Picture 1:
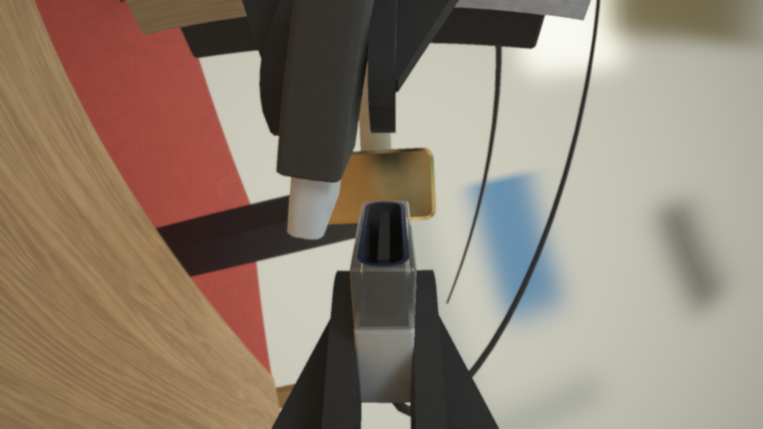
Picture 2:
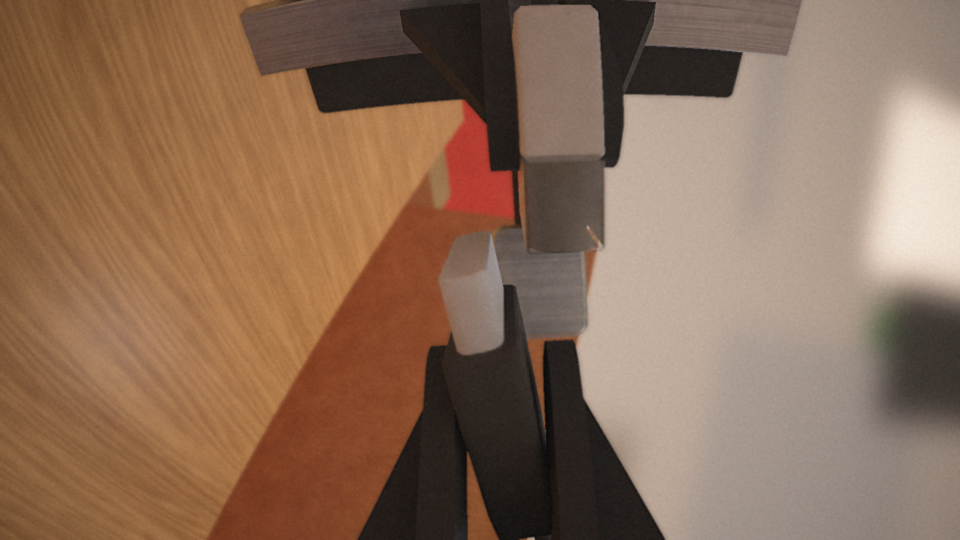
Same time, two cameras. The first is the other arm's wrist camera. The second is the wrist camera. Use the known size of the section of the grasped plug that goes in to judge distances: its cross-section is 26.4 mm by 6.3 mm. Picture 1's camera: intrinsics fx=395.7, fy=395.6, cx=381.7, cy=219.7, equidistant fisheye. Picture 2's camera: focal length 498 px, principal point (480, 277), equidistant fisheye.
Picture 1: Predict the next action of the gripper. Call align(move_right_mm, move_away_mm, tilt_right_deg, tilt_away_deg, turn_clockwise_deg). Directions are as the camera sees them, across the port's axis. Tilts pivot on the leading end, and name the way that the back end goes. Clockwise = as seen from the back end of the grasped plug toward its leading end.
align(12.7, -6.4, -10, 1, 0)
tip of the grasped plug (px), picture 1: (316, 210)
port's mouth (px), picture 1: (384, 228)
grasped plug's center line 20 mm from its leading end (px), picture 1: (327, 109)
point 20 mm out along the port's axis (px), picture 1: (382, 119)
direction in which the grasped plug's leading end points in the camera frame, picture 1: [-0.15, 0.91, 0.38]
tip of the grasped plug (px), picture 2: (467, 251)
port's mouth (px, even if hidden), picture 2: (555, 228)
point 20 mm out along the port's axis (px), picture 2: (556, 345)
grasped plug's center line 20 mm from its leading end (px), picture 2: (496, 369)
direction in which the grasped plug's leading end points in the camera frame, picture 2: [-0.22, -0.93, -0.28]
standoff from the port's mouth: 2 mm
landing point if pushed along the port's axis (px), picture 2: (467, 239)
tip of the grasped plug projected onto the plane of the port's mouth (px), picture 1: (317, 218)
